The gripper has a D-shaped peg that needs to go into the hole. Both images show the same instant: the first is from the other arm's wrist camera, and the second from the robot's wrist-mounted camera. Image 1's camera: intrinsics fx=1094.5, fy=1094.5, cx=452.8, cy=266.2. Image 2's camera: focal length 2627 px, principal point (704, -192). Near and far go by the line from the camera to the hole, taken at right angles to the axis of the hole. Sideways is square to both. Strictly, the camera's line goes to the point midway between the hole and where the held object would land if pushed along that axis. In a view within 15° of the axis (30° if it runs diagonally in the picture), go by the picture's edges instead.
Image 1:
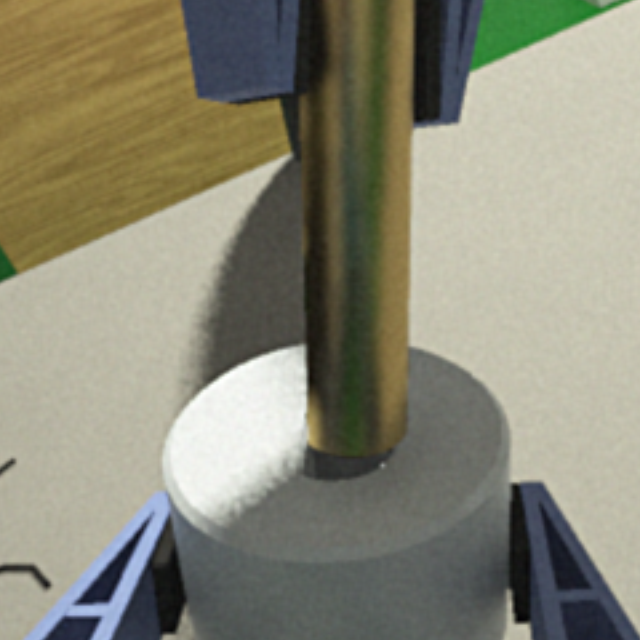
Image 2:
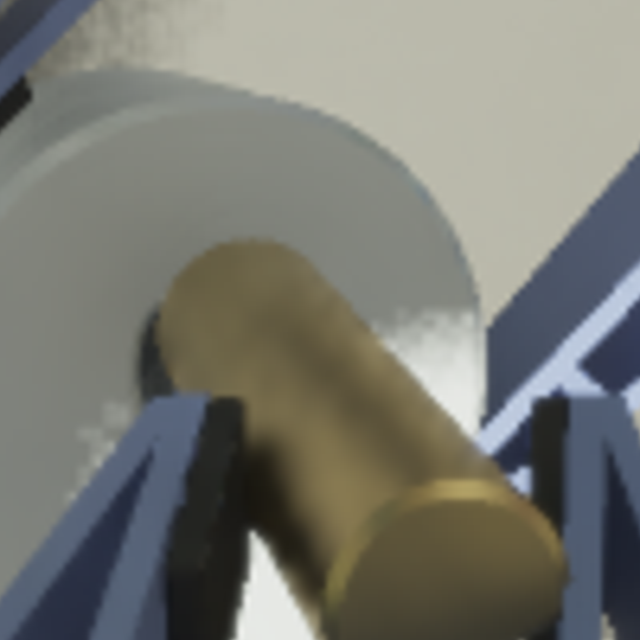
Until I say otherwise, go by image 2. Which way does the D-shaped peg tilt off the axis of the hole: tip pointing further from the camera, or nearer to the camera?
Further
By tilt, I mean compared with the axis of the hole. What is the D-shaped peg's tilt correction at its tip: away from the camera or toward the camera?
The tip needs 4° toward the camera.
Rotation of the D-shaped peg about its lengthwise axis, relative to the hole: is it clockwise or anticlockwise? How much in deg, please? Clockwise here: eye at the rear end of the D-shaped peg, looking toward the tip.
21° clockwise
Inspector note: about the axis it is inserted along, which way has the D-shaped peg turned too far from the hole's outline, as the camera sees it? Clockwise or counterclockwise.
clockwise
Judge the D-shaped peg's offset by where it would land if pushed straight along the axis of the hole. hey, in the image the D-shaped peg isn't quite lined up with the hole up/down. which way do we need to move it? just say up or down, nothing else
down
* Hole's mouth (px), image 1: (338, 440)
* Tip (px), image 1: (354, 433)
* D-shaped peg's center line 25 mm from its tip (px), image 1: (353, 244)
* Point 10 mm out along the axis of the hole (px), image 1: (333, 376)
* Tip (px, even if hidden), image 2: (245, 324)
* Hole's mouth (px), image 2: (232, 365)
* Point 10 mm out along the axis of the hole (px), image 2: (269, 388)
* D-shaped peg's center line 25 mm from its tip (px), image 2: (306, 408)
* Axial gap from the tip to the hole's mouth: 3 mm
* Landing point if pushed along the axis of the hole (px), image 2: (233, 317)
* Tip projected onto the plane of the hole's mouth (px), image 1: (356, 453)
